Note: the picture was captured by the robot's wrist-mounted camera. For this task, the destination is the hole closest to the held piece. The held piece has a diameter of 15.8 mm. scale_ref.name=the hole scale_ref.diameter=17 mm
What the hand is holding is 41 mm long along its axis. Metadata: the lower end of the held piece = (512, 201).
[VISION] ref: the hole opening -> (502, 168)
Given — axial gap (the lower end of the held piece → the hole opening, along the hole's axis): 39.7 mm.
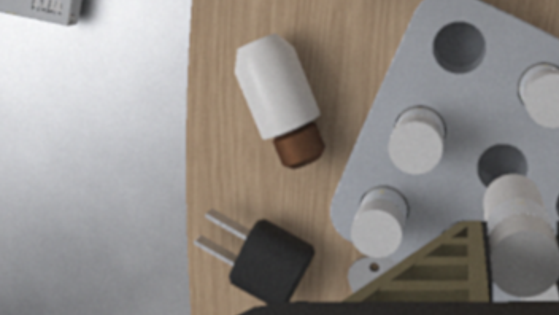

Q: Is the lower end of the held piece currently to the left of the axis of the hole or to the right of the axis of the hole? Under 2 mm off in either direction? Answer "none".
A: none

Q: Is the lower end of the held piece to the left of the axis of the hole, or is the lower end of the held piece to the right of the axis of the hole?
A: Right

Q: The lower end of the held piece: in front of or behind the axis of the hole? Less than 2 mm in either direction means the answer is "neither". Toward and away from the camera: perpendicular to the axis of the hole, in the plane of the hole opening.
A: In front

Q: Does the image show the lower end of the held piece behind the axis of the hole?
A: No

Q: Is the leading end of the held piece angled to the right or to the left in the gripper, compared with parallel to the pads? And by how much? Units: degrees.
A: 0°
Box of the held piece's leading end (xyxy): [486, 176, 538, 225]
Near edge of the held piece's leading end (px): (507, 176)
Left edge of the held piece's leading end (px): (486, 206)
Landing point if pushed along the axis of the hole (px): (503, 161)
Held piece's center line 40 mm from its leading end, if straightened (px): (526, 263)
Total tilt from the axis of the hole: 0°
